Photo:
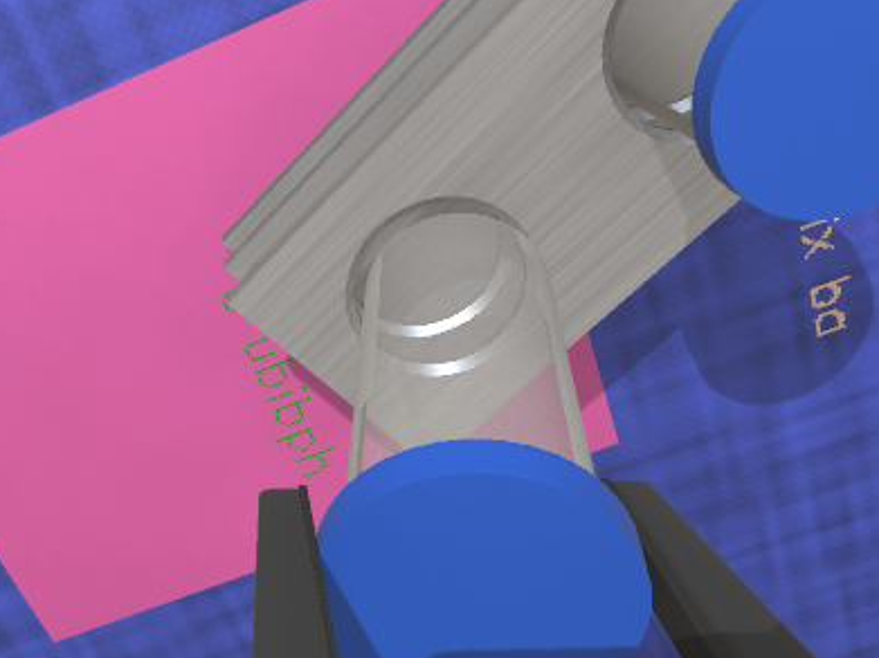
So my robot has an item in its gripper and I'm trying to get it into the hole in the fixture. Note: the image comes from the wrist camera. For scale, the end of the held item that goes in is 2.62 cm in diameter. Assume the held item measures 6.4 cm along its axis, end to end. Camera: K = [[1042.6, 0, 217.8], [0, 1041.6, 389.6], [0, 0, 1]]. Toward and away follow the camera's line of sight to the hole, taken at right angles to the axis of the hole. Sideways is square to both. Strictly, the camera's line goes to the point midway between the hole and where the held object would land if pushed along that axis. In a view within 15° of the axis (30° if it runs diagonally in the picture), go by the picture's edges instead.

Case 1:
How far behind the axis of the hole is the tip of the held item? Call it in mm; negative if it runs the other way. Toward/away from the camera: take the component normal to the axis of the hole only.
-6.7
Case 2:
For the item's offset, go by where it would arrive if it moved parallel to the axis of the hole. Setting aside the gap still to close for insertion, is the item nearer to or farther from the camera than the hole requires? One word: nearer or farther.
nearer
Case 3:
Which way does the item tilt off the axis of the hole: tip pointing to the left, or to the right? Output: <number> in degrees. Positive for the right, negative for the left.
+12
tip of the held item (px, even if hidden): (456, 293)
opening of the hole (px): (442, 290)
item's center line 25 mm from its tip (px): (461, 385)
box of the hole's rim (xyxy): [355, 205, 529, 368]
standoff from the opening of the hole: 16.9 mm
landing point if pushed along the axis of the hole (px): (432, 252)
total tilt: 12 degrees
